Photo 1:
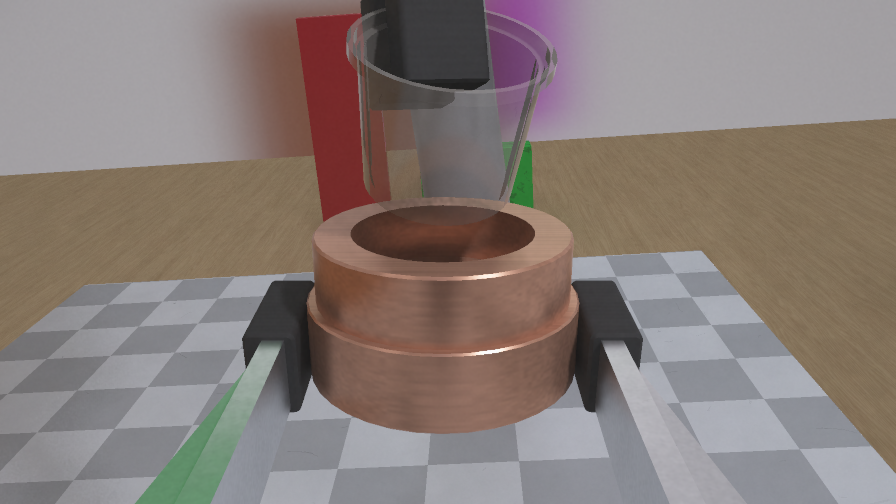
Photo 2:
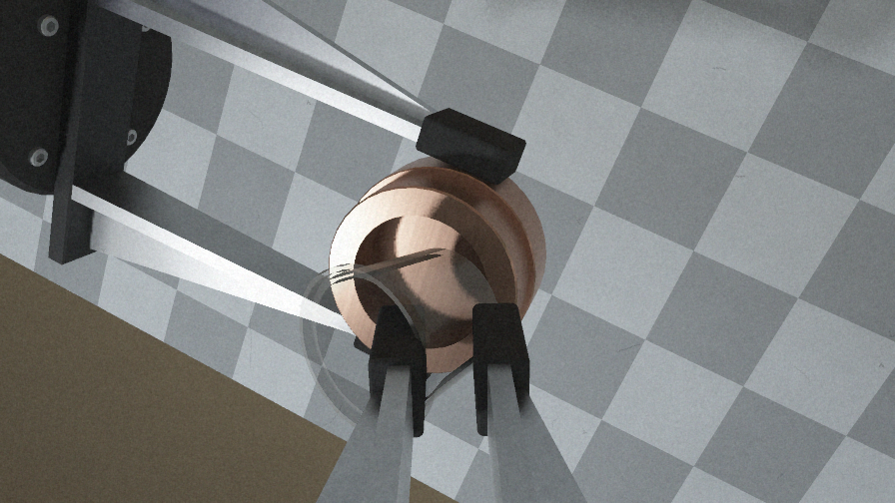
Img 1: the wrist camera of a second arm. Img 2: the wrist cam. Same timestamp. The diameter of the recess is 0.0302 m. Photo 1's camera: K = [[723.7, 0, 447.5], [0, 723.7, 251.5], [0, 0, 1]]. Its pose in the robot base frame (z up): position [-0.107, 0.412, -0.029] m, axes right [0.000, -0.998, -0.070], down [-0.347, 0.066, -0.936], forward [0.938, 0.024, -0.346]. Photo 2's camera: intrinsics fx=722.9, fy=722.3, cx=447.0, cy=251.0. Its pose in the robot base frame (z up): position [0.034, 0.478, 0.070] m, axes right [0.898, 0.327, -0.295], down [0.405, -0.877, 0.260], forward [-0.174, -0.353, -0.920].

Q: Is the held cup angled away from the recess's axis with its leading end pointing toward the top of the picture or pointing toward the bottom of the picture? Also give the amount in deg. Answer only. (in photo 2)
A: 0.9° down

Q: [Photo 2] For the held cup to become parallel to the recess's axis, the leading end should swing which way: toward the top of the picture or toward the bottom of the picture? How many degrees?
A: 0.9° up

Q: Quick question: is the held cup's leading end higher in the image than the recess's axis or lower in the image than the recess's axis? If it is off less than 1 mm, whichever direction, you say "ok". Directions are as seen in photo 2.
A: lower

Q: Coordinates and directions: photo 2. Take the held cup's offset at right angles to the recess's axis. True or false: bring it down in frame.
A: False

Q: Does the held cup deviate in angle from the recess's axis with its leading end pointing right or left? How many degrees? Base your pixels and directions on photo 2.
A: 20.7° right

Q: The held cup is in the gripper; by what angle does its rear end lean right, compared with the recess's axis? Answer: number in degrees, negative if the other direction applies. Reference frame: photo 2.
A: -20.7

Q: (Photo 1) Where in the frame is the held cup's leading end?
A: [438, 180]

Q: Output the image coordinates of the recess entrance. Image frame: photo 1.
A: [442, 230]

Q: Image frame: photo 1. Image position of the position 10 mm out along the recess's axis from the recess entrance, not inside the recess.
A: [442, 170]

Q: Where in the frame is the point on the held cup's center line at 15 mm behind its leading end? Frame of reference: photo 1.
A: [446, 102]

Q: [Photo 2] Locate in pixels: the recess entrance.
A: [418, 284]

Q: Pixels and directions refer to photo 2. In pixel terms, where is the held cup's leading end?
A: [447, 309]

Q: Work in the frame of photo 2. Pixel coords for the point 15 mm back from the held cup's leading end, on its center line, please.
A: [397, 334]

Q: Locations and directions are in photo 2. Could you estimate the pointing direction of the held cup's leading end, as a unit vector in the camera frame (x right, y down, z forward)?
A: [0.62, -0.25, 0.74]

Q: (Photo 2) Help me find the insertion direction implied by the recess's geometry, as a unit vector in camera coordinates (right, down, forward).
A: [0.31, -0.33, 0.89]

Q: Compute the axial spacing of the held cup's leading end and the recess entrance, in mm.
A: 6

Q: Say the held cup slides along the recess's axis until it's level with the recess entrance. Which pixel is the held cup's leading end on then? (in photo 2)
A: [456, 297]

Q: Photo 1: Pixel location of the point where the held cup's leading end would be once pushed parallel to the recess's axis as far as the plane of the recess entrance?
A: [438, 215]

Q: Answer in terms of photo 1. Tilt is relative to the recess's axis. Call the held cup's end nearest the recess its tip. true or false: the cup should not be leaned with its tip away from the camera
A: true

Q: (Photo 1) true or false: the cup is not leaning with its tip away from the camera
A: false
